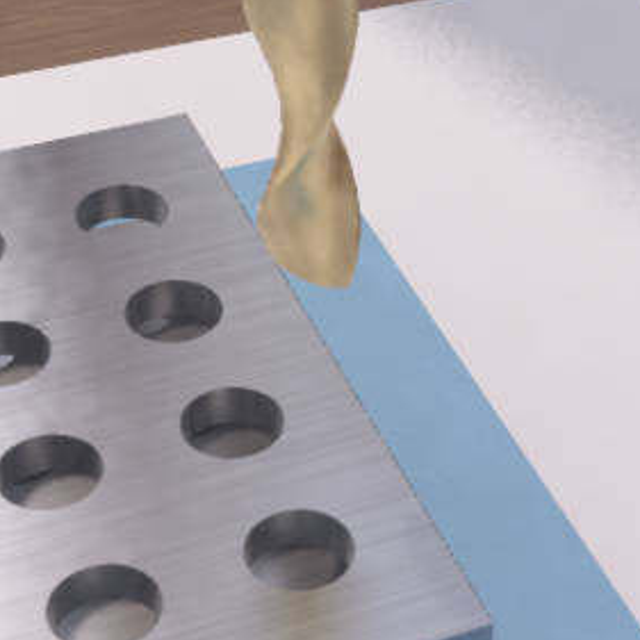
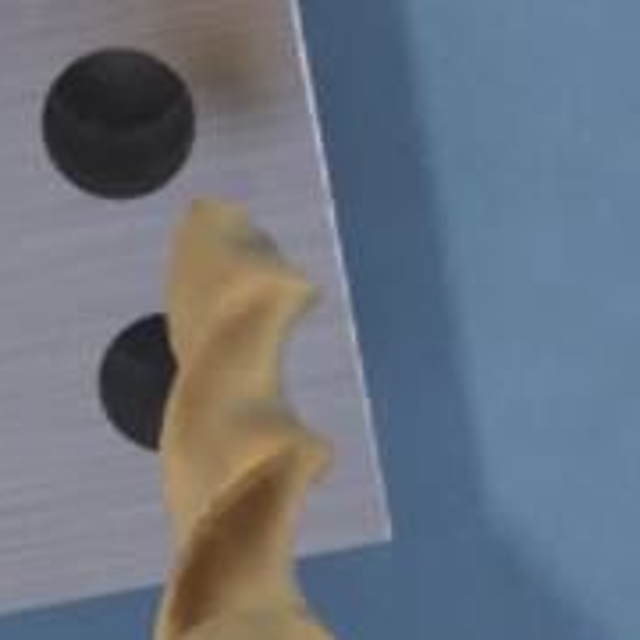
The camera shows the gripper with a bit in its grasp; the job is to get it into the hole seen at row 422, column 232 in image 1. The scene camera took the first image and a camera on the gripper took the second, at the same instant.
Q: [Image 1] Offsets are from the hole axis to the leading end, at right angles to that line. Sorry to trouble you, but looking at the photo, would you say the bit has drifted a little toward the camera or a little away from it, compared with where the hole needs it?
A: toward
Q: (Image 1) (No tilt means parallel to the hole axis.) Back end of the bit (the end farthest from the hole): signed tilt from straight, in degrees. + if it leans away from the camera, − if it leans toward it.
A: -4°
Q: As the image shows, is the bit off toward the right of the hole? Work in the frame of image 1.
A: Yes
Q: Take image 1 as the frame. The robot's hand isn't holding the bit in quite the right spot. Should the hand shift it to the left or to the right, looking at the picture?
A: It should shift it to the left.
